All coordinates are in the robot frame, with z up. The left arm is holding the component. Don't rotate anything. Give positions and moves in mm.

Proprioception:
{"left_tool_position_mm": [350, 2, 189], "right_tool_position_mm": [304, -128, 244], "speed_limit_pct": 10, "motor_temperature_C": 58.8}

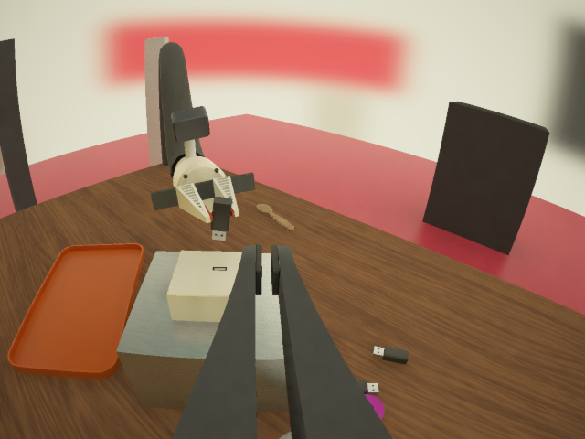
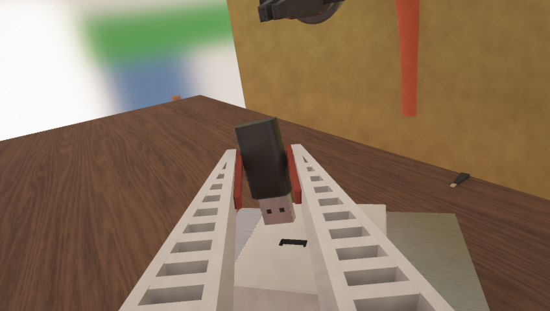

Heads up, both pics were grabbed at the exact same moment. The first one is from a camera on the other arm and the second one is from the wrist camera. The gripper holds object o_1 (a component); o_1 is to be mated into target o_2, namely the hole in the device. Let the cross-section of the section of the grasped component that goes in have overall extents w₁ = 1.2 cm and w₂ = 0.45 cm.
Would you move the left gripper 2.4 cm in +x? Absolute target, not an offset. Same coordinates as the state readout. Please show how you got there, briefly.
Now at [350, 2, 189]
Move by [24, 0, 0]
x: 350 + 24 = 374
y: 2 + 0 = 2
z: 189 + 0 = 189
=> [374, 2, 189]

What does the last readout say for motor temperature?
58.8 C
